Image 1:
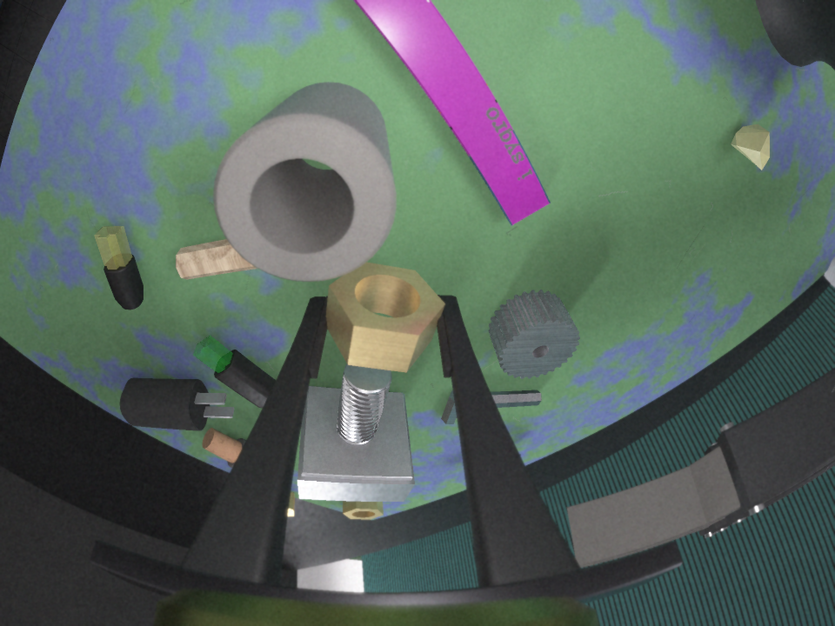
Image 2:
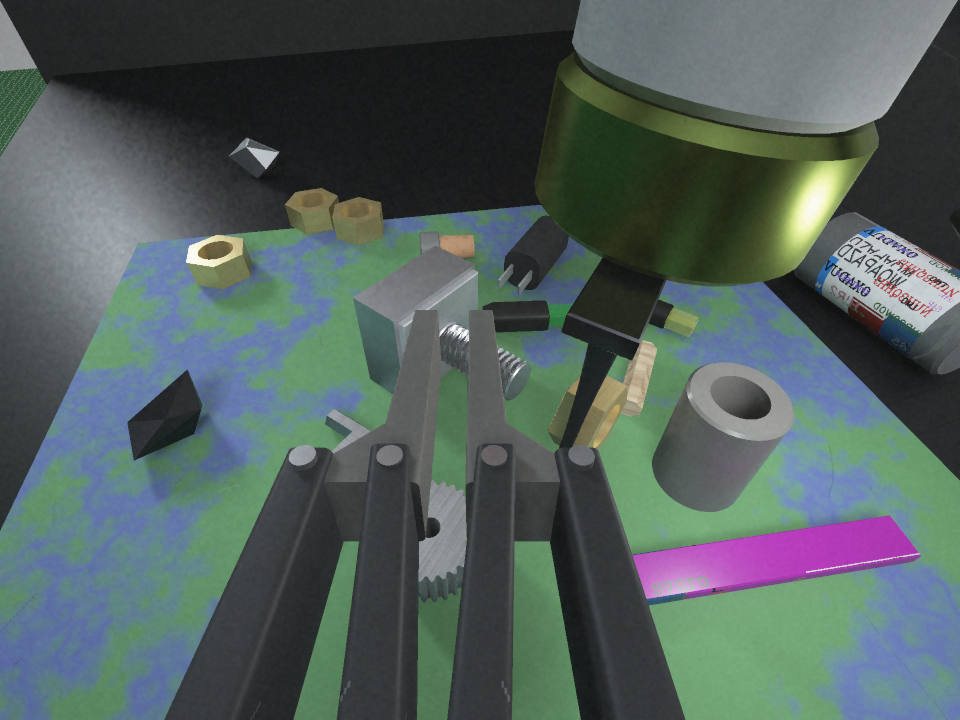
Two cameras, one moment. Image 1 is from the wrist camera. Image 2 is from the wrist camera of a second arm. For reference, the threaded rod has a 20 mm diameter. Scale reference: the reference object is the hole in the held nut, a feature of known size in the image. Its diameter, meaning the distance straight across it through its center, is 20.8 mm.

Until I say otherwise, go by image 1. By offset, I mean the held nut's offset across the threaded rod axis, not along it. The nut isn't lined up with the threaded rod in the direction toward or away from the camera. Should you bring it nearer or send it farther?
Farther

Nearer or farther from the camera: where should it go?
farther

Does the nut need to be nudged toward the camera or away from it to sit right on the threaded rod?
Away from it
